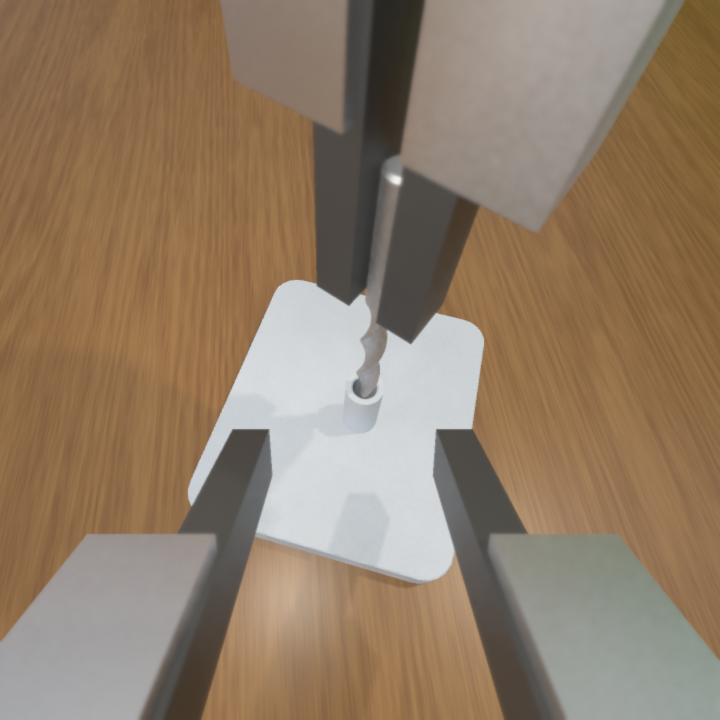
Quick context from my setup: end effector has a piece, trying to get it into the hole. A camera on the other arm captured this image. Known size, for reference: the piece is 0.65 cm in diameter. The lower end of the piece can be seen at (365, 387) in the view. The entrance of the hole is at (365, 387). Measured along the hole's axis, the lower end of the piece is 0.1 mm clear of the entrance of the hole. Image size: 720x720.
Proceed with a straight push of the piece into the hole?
Yes. It's lined up and straight, so slide it straight in.
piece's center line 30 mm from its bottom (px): (375, 328)
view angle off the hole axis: 27°
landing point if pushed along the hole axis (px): (365, 387)
